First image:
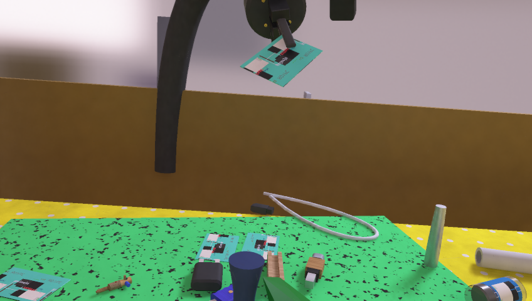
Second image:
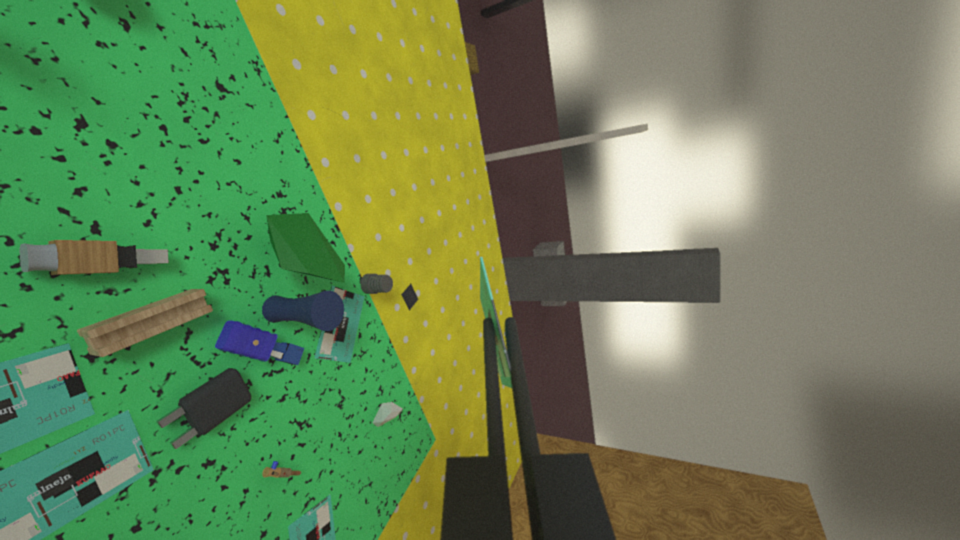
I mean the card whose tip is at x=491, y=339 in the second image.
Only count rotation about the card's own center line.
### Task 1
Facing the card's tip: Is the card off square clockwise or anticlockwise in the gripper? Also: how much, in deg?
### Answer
Clockwise, 12°
